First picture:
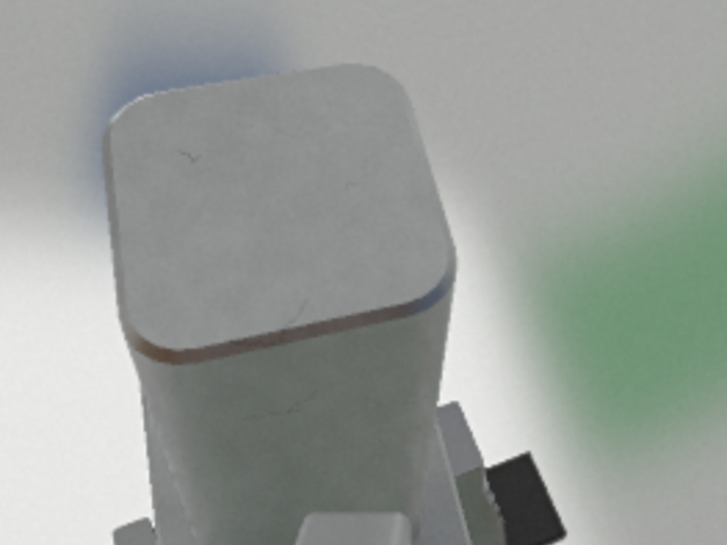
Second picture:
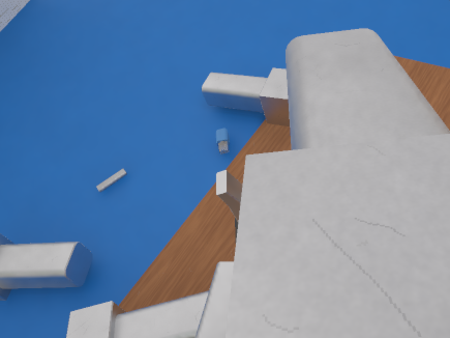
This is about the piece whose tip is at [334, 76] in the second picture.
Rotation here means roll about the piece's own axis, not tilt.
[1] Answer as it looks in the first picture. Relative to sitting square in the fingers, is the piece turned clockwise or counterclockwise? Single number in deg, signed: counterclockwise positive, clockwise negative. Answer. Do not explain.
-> -7

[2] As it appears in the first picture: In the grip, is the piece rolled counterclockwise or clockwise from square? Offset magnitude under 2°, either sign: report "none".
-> clockwise

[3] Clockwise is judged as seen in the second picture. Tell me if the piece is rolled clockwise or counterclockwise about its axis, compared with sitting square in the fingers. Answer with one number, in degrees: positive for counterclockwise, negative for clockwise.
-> 7
